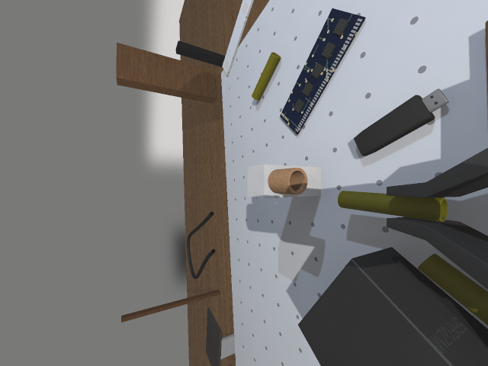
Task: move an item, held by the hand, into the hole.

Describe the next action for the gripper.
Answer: Swing the item's back end 2° toward the viewer, pivoting on its tip. Shift the item 9.7 mm toward the top of the picture and 27.3 mm toward the viewer. Then slide it straight in.

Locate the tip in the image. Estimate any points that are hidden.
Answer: [343, 199]

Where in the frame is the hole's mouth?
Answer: [297, 181]

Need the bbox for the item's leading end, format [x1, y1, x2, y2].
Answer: [337, 190, 348, 207]

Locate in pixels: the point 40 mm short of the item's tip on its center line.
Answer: [428, 208]

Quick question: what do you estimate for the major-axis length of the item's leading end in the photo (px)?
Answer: 17 px

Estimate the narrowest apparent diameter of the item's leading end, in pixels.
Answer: 10 px

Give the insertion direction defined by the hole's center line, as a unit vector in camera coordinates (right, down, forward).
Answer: [-0.49, 0.00, 0.87]

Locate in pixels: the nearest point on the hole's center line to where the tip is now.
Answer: [311, 181]

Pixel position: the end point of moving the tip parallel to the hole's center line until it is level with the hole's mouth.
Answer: [328, 198]

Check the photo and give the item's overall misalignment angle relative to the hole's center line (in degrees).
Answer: 3°
